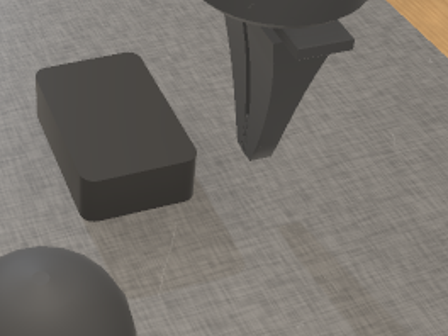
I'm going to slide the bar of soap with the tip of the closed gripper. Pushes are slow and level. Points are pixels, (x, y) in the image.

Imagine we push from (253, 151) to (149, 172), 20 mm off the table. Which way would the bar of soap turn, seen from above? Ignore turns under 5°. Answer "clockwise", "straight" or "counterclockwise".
clockwise
